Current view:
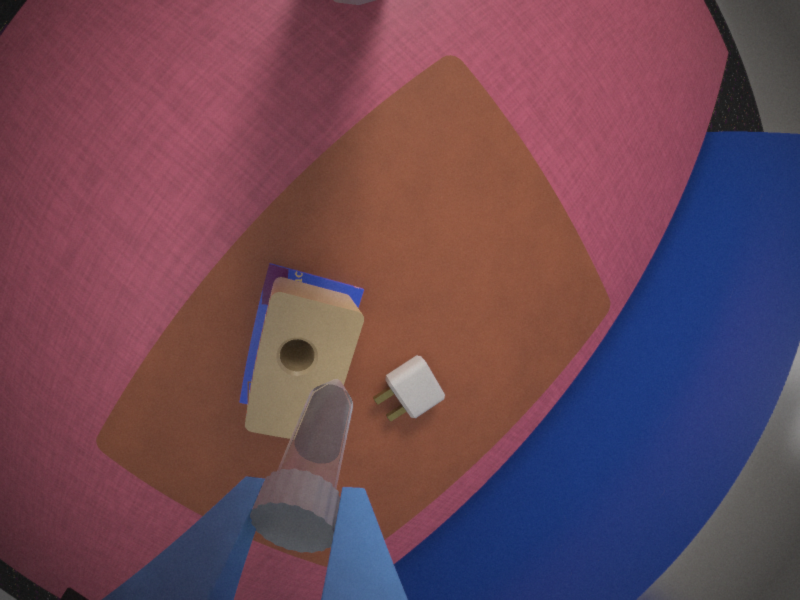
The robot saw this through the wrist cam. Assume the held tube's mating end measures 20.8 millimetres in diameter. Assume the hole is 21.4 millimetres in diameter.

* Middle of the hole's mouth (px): (297, 357)
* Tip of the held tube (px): (336, 383)
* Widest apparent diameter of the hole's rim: 35 px
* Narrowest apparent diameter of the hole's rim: 32 px
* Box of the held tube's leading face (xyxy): [331, 378, 341, 387]
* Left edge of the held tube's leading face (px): (331, 383)
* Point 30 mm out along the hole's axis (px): (299, 380)
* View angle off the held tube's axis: 32 deg
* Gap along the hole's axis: 39 mm
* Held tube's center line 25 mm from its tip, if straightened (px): (345, 410)
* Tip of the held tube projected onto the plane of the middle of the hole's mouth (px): (327, 352)

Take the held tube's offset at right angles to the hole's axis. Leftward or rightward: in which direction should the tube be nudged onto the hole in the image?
Leftward

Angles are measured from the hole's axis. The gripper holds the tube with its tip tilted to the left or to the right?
The tip is tilted to the right.

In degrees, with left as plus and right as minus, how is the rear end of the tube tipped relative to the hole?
+18°
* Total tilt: 18 deg
